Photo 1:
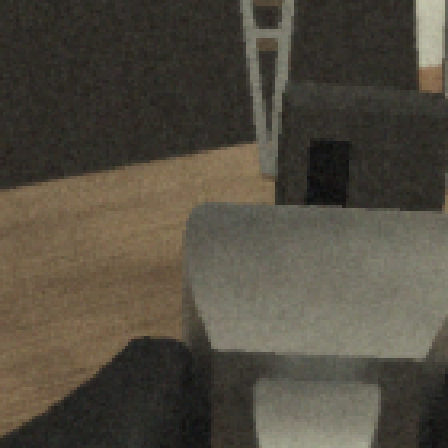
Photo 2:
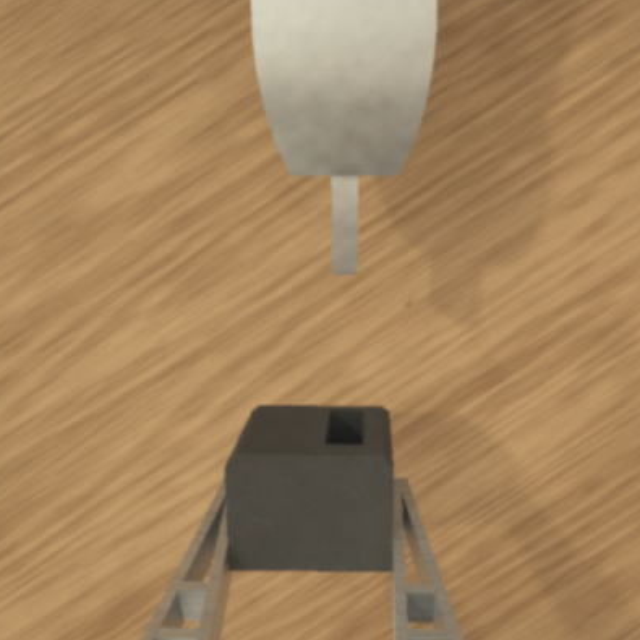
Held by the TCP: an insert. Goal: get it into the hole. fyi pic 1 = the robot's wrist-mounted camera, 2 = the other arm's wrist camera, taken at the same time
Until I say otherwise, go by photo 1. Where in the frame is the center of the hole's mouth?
(326, 197)

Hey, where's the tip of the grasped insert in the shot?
(323, 263)

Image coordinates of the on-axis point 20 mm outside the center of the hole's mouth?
(324, 227)

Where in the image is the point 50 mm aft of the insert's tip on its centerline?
(316, 409)

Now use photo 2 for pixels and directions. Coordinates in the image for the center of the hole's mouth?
(345, 426)

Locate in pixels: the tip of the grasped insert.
(345, 268)

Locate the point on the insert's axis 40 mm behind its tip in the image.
(344, 26)

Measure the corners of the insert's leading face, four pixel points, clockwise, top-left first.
(334, 263), (355, 263), (356, 274), (332, 274)

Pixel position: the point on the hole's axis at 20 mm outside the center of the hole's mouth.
(345, 319)

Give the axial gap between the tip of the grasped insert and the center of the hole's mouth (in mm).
28.6 mm

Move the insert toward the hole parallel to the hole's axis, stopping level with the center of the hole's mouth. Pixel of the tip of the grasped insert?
(345, 421)

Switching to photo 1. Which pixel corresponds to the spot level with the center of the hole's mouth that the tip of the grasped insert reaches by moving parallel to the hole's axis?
(325, 215)

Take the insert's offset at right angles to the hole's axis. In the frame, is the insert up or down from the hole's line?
It's down from the line in the frame.

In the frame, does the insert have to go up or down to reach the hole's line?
It has to go up in the frame.

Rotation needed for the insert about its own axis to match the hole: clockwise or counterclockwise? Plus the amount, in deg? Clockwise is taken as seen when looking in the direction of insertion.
Clockwise, 2°

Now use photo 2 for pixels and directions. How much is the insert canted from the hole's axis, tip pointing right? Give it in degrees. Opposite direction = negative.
0
